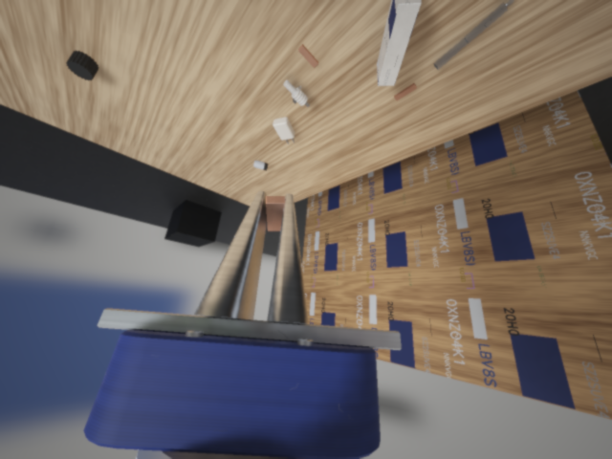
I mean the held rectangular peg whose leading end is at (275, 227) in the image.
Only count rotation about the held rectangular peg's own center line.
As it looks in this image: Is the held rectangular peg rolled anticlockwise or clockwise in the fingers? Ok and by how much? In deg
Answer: 9° anticlockwise

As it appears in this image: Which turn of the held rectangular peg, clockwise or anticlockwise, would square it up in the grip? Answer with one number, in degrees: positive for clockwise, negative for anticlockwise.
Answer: +9
